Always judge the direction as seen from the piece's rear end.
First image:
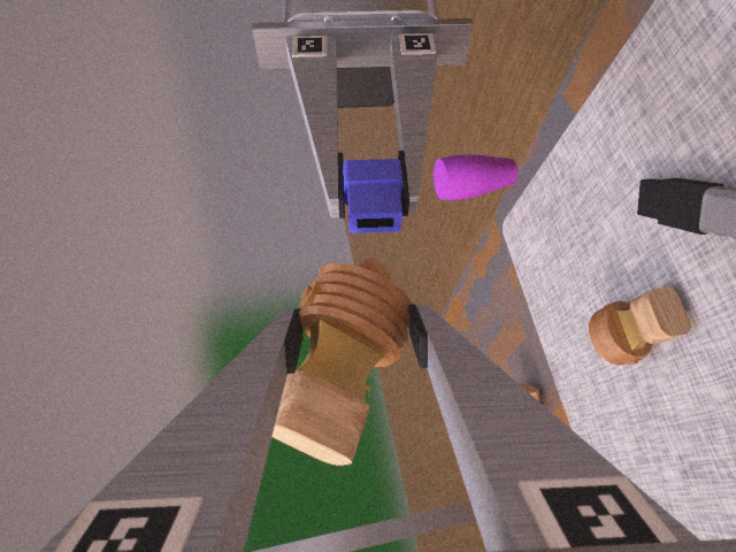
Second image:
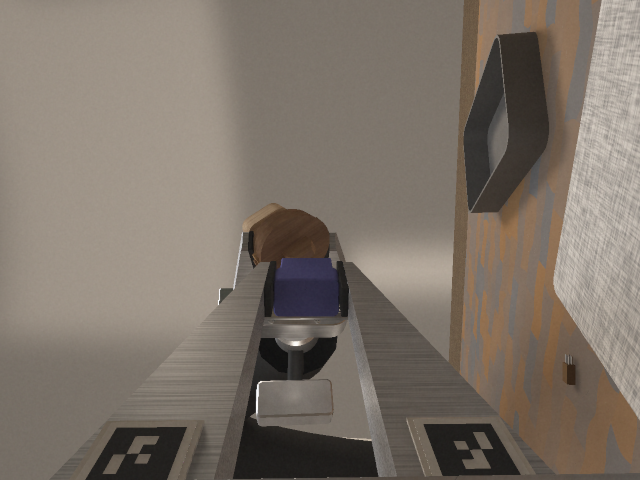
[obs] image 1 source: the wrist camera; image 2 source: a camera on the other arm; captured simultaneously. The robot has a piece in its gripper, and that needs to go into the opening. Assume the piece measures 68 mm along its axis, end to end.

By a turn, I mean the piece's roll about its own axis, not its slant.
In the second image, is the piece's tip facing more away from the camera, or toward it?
Toward

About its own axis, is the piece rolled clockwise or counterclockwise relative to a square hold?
Clockwise

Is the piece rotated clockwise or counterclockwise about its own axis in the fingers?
Clockwise
